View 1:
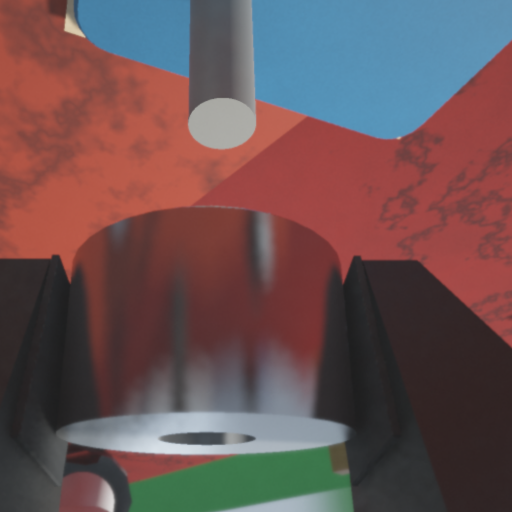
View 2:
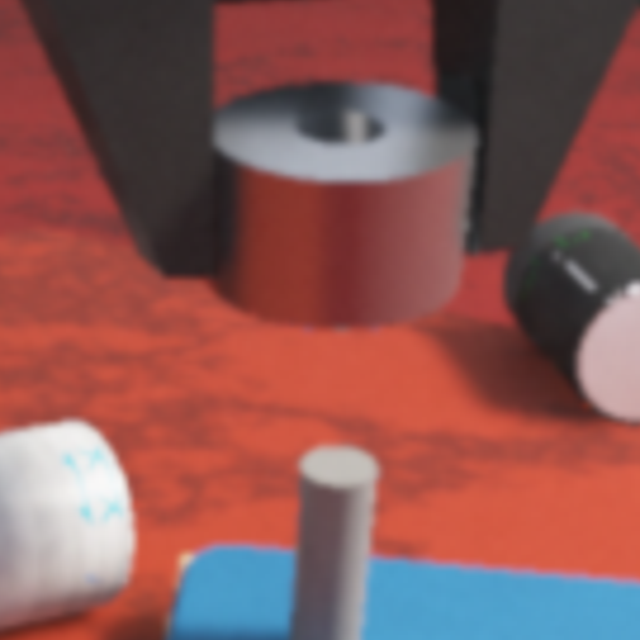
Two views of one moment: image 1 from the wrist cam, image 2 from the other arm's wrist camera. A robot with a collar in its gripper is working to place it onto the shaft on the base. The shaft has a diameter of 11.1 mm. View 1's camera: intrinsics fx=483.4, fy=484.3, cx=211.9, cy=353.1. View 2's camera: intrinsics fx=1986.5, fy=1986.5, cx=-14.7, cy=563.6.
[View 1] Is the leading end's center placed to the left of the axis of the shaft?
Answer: yes
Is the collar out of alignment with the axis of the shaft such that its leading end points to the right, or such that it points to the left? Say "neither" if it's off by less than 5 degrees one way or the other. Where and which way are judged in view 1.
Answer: neither
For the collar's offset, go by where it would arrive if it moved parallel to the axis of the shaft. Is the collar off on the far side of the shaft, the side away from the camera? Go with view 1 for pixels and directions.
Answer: No
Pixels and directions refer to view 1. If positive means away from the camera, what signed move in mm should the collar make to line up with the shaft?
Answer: +4 mm
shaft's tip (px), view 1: [222, 125]
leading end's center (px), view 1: [206, 281]
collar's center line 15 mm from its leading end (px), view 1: [206, 387]
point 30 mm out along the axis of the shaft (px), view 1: [223, 293]
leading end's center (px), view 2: [329, 273]
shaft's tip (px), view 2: [338, 466]
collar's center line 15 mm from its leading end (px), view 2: [337, 173]
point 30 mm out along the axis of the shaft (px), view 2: [354, 282]
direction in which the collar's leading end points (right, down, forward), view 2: [0.03, 0.83, 0.56]
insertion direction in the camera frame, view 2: [0.03, 0.83, 0.56]
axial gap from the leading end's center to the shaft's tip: 30 mm
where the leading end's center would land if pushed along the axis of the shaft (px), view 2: [315, 455]
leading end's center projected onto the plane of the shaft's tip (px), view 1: [207, 107]
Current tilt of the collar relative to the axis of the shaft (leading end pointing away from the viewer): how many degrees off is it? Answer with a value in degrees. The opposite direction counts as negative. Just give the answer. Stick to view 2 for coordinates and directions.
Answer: 0.0
